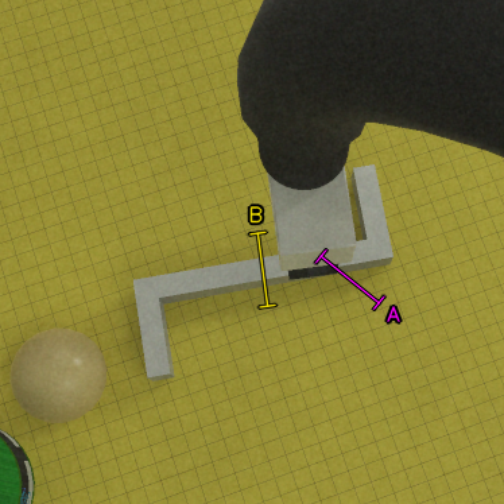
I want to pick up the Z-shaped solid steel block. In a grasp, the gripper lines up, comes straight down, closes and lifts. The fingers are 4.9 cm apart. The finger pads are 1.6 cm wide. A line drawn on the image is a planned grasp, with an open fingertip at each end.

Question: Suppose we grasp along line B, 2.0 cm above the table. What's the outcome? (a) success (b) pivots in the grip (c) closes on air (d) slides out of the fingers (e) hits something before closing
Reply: a
